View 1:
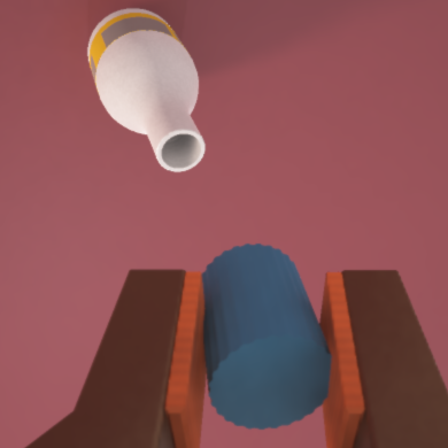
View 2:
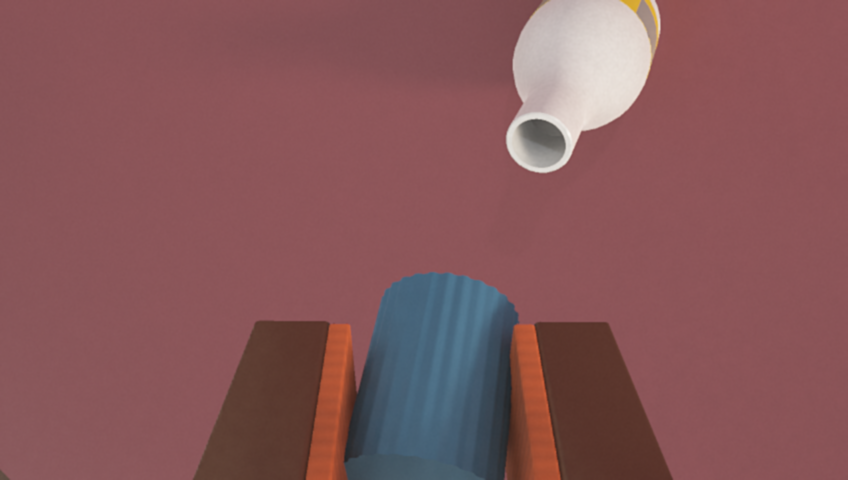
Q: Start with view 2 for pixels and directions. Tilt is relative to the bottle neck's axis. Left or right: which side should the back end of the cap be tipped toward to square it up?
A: Left

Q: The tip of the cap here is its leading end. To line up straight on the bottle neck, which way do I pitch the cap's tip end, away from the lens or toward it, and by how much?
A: Away from the lens, 9°

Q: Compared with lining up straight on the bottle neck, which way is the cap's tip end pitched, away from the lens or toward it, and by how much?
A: Toward the lens, 9°
